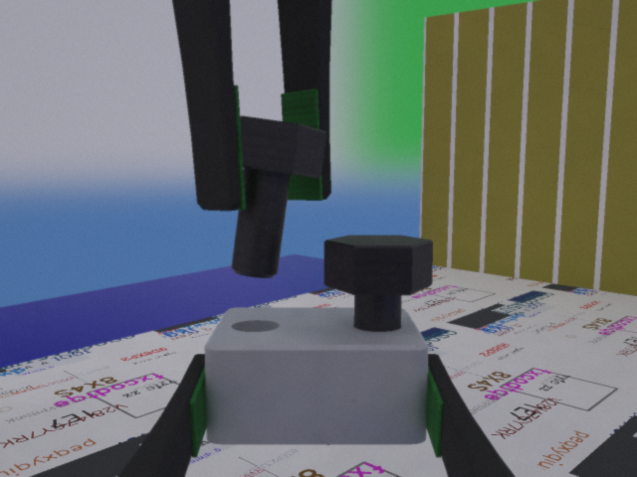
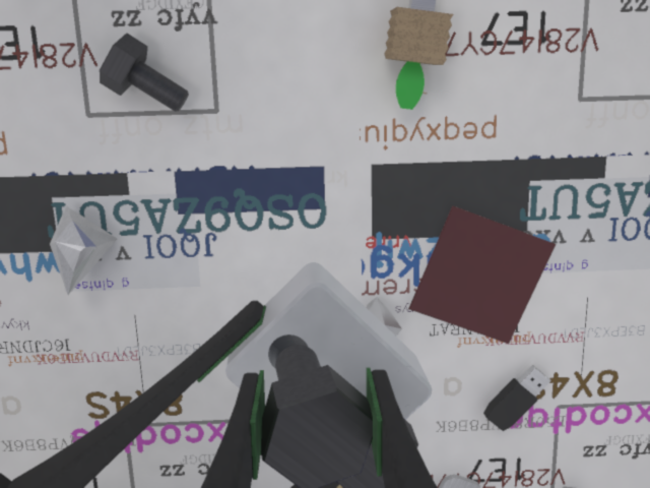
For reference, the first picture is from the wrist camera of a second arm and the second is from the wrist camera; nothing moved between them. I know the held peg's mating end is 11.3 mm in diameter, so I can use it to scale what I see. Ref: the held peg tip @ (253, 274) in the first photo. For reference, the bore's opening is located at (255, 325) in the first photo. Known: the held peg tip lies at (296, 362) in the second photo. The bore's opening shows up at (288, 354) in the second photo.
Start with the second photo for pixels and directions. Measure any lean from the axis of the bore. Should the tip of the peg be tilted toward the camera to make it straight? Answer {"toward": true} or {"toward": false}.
{"toward": false}

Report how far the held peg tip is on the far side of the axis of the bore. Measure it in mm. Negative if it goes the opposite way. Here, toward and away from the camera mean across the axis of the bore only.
-2.5

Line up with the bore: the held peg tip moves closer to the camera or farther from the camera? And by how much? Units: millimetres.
2.5 mm farther

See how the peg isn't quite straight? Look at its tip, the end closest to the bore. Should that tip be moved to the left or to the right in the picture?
Right

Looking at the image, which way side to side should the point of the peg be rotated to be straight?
Right

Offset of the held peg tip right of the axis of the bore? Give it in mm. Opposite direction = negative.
+1.9

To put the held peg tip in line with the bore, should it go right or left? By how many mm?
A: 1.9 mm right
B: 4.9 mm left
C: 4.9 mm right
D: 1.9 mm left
D
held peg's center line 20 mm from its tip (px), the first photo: (264, 192)
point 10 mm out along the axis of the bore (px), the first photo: (255, 285)
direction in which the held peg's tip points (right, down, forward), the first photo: [-0.14, 0.99, 0.10]
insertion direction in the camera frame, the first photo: [0.00, 0.99, 0.13]
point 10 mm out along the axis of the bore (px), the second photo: (289, 368)
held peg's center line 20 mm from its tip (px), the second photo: (308, 402)
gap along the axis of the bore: 12.0 mm
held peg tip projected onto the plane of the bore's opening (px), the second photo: (295, 345)
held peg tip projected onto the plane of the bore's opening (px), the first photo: (254, 322)

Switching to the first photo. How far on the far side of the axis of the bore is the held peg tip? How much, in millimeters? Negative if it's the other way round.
+3.1
